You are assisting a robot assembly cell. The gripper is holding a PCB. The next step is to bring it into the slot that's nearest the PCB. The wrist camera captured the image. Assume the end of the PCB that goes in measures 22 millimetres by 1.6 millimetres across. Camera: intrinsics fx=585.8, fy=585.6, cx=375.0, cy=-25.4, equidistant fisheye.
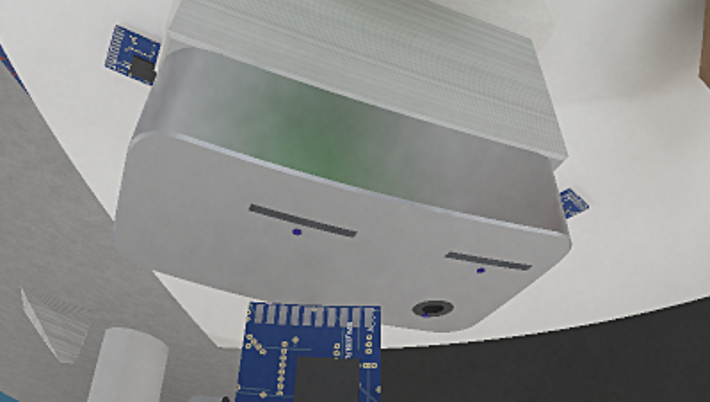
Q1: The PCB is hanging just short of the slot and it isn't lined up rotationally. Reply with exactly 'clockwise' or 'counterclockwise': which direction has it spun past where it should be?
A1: counterclockwise

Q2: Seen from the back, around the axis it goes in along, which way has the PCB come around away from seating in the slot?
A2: Counterclockwise

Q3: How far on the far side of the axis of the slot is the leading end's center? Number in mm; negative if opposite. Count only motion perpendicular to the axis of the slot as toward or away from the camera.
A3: -10

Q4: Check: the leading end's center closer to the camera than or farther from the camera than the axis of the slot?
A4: Closer

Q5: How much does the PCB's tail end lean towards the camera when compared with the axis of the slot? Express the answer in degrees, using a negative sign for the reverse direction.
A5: 0

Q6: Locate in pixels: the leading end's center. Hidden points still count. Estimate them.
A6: (314, 306)

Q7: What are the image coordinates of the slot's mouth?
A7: (303, 222)

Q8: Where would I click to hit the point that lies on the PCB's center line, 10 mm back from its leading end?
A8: (310, 360)

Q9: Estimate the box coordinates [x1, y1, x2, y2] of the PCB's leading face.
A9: [249, 301, 381, 309]

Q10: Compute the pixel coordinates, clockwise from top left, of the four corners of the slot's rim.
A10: (251, 203), (358, 232), (353, 237), (247, 210)

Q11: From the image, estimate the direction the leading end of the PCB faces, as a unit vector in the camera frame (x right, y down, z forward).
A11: [0.01, -0.55, 0.84]

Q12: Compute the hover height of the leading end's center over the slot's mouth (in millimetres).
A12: 24

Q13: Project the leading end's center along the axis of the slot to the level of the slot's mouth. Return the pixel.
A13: (322, 194)
